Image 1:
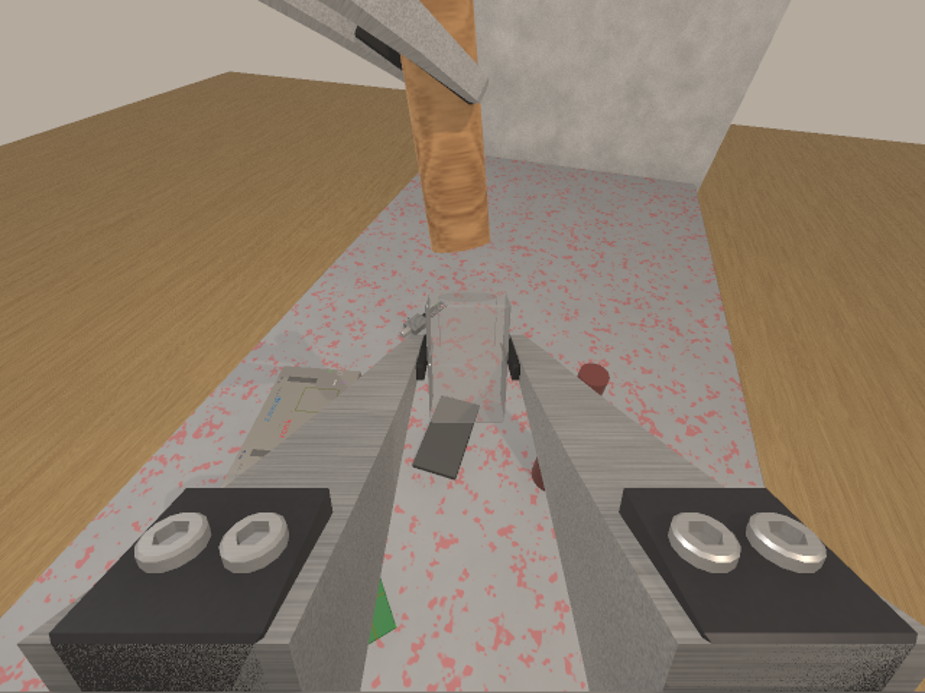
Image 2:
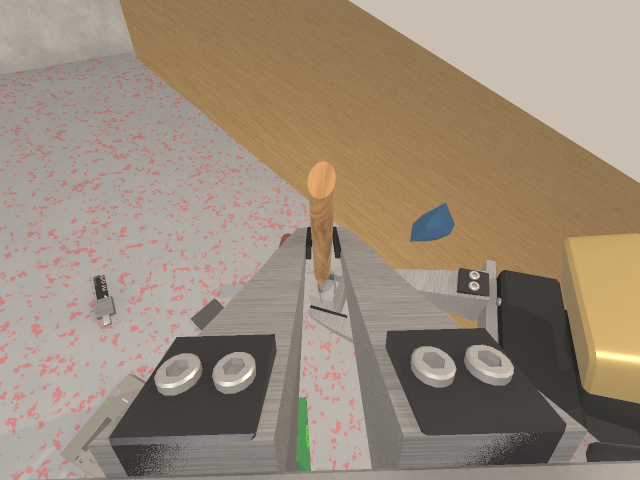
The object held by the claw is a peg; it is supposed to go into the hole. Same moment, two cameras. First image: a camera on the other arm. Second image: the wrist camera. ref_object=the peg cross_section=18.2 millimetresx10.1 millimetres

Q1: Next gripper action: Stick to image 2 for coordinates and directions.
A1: Swing the peg's back end 5° left and 10° farther from the camera, pivoting on its tip. Twist it 15° clockwise, as seen from its back end. Move the peg 1 mm right and 2 mm farther from the camera. Then push it straight in.
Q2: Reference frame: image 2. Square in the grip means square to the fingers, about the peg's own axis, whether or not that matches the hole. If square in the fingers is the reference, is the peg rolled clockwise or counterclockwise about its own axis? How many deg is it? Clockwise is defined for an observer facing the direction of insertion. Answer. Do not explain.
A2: 7° clockwise
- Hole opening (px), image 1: (467, 296)
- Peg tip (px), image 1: (461, 245)
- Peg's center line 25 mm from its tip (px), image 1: (450, 153)
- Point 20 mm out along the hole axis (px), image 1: (468, 232)
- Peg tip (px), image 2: (322, 270)
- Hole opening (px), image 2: (326, 280)
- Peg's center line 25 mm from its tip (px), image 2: (322, 252)
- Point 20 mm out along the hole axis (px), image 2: (322, 264)
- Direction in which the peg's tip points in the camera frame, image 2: [0.01, 0.51, 0.86]
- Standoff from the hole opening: 16 mm
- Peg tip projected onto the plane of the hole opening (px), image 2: (325, 283)
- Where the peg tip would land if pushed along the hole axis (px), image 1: (461, 296)
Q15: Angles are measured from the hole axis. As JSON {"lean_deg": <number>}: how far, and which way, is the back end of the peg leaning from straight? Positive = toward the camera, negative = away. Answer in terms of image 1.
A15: {"lean_deg": 10}
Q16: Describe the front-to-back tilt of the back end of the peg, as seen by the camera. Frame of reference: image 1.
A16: Leaning toward the camera
